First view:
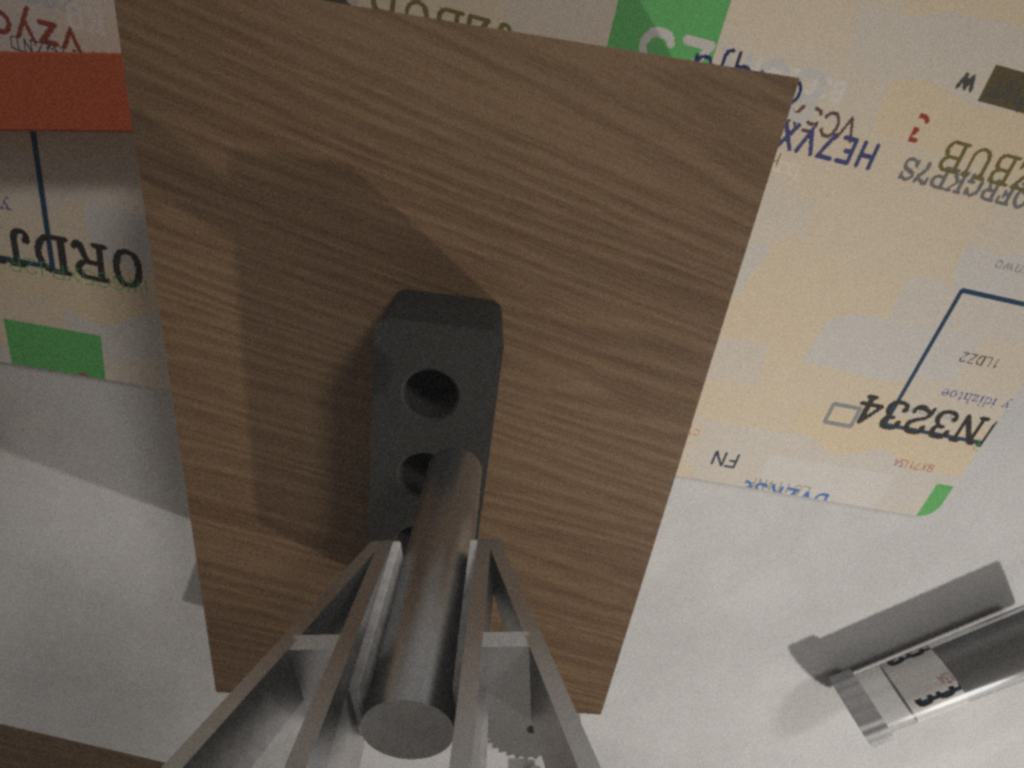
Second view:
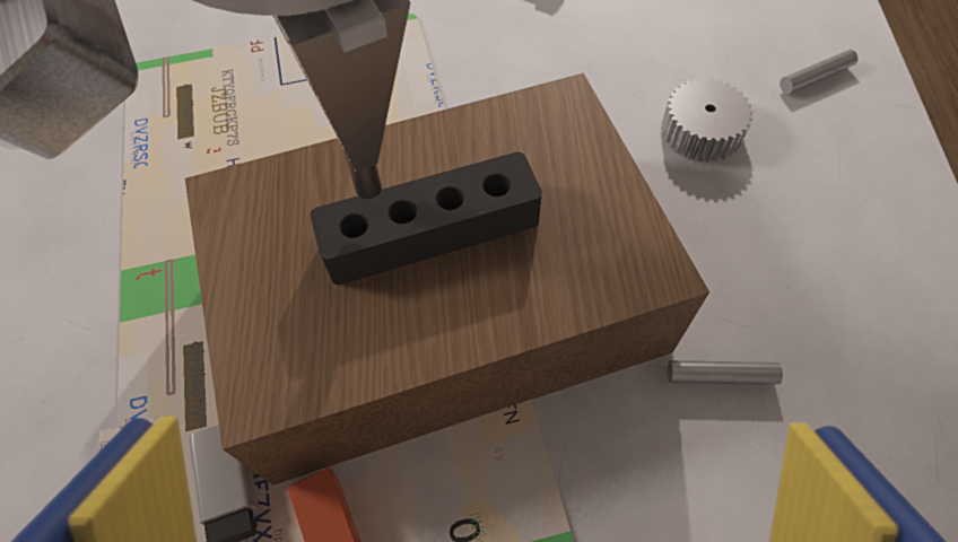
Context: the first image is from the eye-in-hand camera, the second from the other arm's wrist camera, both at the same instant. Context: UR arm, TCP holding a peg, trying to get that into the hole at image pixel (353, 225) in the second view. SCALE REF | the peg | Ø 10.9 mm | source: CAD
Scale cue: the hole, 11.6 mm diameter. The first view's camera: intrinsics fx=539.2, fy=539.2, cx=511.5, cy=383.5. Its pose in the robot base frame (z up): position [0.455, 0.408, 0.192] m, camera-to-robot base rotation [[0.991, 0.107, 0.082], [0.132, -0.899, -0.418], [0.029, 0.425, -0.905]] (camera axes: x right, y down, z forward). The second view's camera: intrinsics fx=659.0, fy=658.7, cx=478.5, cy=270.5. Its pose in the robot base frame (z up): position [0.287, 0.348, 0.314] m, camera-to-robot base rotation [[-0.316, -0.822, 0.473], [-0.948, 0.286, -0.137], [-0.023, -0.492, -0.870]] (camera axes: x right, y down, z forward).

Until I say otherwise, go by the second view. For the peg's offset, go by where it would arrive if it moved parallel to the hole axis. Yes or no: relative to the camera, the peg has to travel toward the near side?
Yes

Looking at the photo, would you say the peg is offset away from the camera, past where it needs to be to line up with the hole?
Yes

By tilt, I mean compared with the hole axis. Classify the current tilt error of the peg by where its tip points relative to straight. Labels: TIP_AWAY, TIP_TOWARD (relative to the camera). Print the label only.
TIP_AWAY
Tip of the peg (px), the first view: (455, 470)
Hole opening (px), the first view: (430, 395)
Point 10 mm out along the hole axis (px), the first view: (424, 417)
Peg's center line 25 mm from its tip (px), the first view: (438, 559)
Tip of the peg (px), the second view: (368, 188)
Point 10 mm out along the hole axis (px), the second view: (349, 211)
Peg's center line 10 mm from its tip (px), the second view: (364, 173)
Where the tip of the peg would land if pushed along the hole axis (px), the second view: (373, 205)
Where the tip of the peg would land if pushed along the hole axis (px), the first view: (458, 439)

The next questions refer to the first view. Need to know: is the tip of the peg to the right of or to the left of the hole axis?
Right

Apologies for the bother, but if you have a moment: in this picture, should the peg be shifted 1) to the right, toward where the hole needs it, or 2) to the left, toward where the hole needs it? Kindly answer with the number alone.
2
